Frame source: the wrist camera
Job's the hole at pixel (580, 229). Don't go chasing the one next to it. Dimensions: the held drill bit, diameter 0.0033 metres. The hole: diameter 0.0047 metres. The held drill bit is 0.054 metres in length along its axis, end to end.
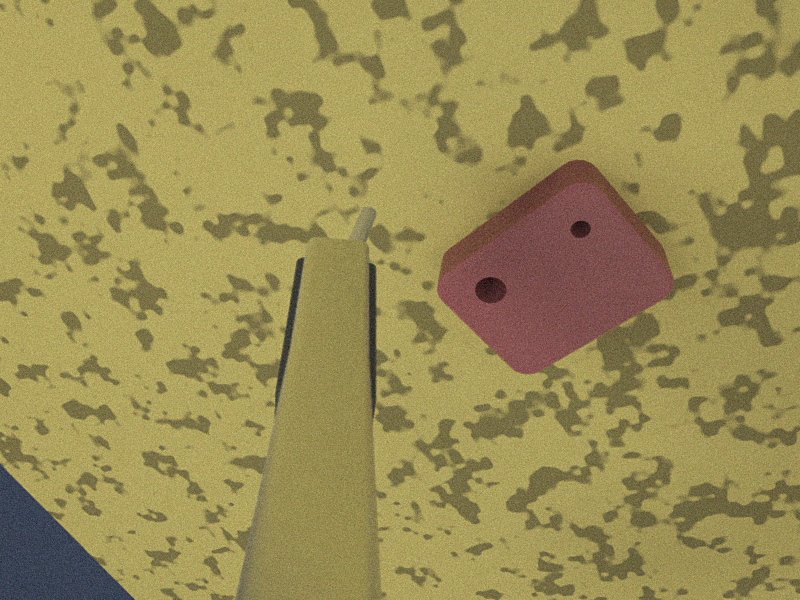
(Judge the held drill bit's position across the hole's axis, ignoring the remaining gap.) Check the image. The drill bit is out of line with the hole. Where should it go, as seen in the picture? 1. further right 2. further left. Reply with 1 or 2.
1

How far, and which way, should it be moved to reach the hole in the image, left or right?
45.8 mm right

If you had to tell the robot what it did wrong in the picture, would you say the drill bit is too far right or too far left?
I'd say it's too far left.

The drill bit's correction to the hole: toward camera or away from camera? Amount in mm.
Away from camera, 14.1 mm.

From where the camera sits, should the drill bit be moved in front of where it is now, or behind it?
behind
